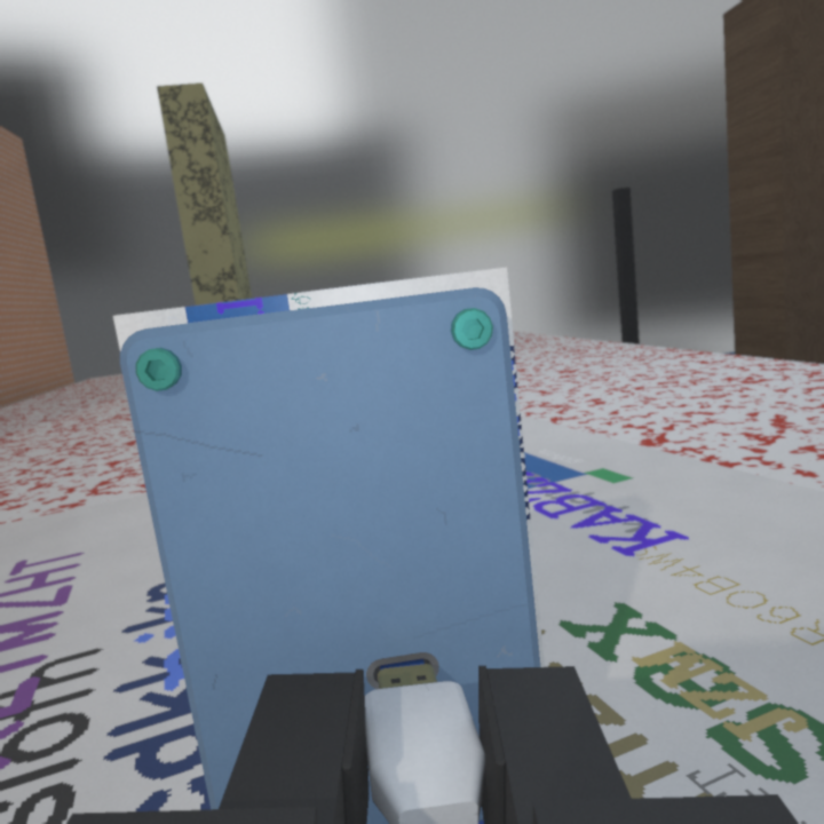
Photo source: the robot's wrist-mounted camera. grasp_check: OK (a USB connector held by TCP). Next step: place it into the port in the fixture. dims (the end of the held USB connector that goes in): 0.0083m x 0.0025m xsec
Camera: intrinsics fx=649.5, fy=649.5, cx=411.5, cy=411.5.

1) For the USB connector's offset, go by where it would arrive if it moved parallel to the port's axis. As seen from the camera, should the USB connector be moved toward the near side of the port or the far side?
far
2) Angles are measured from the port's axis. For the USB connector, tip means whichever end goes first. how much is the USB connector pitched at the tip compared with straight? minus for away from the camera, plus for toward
+4°
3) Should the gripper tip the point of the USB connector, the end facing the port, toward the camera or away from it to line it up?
Away from it
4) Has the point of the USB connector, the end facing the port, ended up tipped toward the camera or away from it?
Toward the camera
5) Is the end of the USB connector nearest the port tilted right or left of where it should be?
left
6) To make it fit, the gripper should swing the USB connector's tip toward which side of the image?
Right
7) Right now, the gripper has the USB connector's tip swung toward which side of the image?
Left
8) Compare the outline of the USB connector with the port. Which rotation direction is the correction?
Counterclockwise
